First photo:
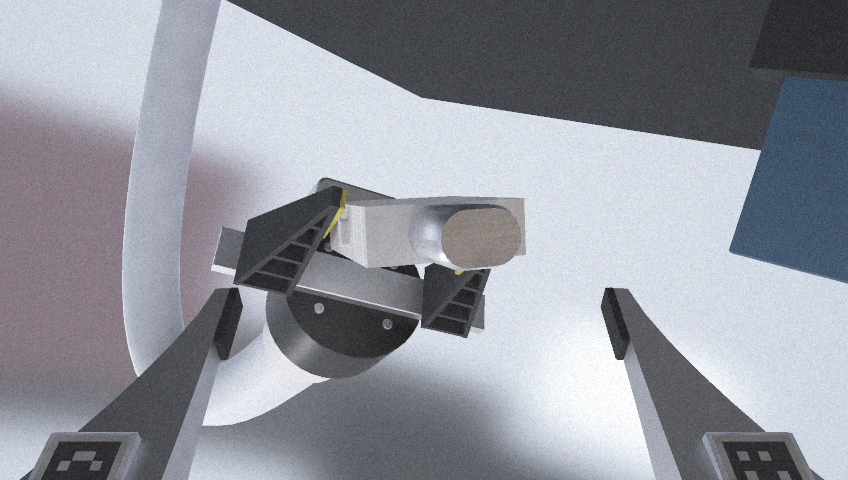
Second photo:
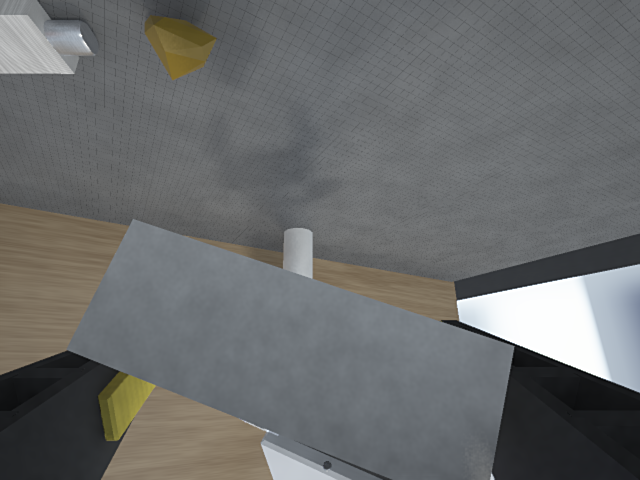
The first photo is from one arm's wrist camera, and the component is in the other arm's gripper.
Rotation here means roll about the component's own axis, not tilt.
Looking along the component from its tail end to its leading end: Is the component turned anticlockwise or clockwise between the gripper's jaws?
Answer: Clockwise
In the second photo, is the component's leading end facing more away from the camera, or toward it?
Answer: Away
